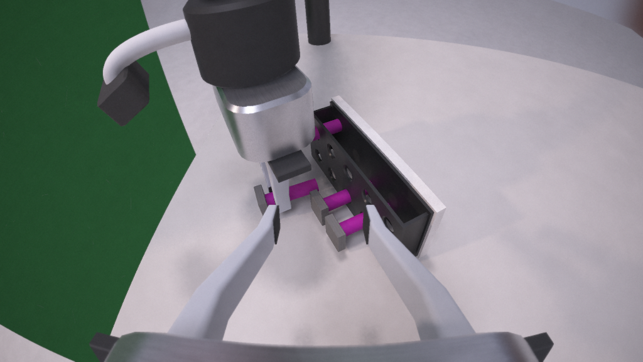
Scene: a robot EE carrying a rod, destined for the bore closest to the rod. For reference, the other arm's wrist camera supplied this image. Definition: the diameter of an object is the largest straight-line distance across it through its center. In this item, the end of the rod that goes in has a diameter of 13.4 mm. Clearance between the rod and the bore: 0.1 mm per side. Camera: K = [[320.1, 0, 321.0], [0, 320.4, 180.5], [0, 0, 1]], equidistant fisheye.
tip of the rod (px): (316, 184)
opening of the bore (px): (331, 174)
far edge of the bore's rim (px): (330, 175)
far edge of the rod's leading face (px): (316, 185)
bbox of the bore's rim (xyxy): [328, 168, 335, 180]
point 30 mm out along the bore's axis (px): (304, 185)
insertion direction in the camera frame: [0.90, -0.36, 0.26]
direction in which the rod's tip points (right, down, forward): [0.94, -0.30, 0.14]
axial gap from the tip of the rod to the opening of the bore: 19.9 mm
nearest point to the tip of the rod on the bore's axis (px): (314, 181)

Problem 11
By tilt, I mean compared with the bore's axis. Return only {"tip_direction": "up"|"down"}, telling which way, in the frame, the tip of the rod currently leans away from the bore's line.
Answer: {"tip_direction": "down"}

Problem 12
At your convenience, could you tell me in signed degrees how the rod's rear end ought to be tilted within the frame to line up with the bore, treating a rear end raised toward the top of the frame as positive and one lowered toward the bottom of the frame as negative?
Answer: -3.8°

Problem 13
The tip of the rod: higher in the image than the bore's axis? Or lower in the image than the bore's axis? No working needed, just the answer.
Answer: lower

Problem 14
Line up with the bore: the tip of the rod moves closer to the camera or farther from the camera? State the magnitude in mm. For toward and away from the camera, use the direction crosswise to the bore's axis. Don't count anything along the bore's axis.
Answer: Can't tell exactly from this view: probably between 5.0 mm closer and 9.0 mm farther. A closer look or another angle would help.
